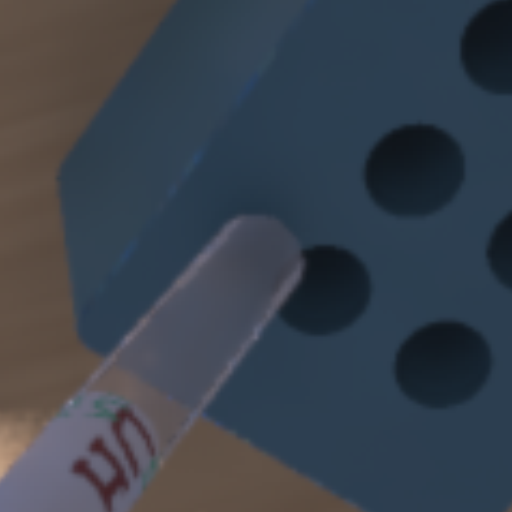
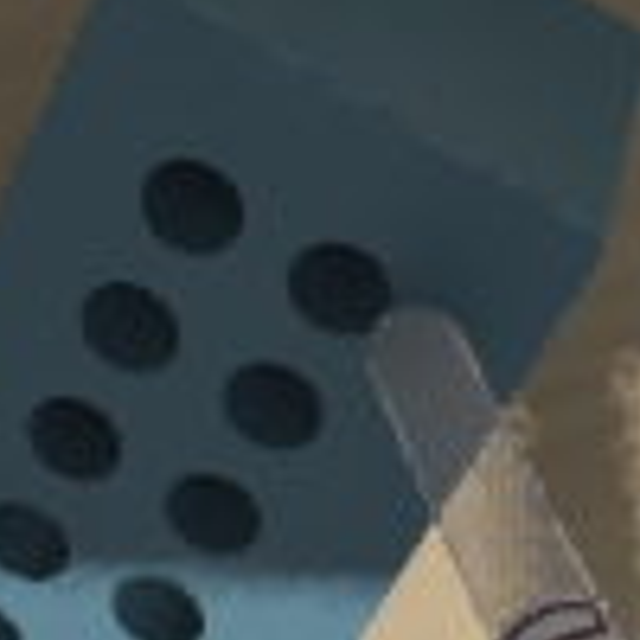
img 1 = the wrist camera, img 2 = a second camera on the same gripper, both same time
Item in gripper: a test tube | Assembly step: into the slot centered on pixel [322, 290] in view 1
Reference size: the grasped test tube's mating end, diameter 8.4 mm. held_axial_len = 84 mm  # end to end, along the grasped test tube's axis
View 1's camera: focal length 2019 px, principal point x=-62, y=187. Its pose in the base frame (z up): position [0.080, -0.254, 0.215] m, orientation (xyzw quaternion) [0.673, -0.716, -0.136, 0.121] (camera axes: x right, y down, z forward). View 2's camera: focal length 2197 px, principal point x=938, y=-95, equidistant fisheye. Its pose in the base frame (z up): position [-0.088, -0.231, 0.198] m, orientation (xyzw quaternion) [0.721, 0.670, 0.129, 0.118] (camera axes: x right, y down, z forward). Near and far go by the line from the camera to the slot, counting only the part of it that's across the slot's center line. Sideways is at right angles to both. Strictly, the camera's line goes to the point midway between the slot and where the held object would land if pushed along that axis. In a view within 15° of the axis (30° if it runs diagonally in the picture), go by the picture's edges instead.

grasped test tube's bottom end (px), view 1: x=261, y=253
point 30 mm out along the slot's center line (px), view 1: x=384, y=443
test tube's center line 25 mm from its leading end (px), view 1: x=176, y=358
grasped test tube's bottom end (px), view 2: x=412, y=345
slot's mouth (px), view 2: x=339, y=289
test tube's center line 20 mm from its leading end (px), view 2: x=472, y=473
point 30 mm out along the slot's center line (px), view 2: x=253, y=493
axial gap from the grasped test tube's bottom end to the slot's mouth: 1.7 mm
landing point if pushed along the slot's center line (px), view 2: x=415, y=335
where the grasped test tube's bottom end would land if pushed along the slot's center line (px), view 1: x=258, y=246
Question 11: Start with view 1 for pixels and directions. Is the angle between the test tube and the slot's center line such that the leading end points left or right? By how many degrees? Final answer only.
22° right
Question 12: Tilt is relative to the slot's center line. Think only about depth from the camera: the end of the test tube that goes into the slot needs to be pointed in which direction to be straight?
Toward the camera
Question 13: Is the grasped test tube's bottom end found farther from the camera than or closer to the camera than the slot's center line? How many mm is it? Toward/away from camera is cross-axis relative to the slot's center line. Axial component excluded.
6.5 mm closer
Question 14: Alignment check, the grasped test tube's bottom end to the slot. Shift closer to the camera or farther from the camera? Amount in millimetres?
6.5 mm farther
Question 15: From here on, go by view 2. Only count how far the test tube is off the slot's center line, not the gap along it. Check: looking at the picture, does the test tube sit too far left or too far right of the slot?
Too far right
